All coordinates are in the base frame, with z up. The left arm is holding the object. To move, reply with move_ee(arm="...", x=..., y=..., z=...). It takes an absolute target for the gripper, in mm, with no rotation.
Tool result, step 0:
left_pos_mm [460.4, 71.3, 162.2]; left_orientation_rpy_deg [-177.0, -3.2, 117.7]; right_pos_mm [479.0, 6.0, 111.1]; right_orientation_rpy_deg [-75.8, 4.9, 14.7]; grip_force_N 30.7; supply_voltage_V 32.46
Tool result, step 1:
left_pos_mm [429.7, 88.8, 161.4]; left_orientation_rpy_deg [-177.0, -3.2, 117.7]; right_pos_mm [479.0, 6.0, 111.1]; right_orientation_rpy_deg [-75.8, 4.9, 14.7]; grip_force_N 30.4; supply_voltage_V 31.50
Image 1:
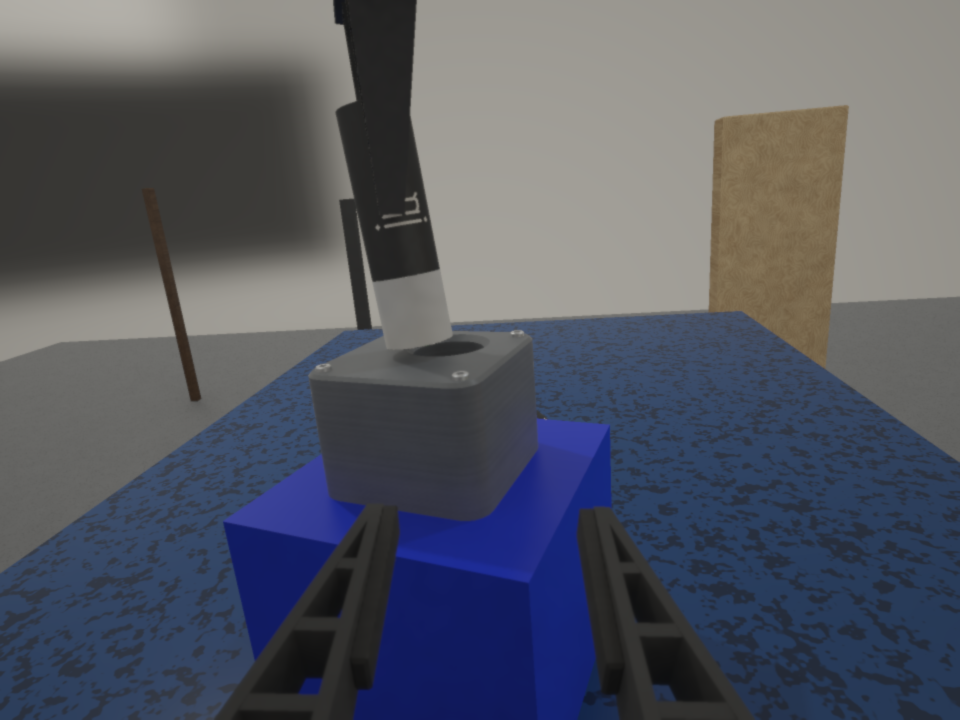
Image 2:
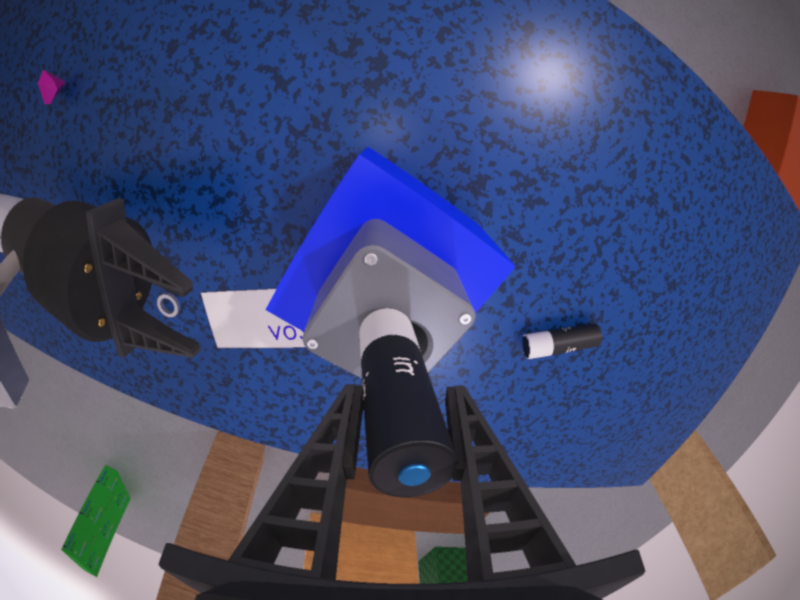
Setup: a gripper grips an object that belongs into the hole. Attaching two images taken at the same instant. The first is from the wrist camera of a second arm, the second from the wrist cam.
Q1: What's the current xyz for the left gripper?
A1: [429.7, 88.8, 161.4]
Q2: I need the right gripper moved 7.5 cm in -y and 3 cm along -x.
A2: move_ee(arm="right", x=449.0, y=-69.0, z=111.1)
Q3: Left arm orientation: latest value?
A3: [-177.0, -3.2, 117.7]
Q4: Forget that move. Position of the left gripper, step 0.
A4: [460.4, 71.3, 162.2]
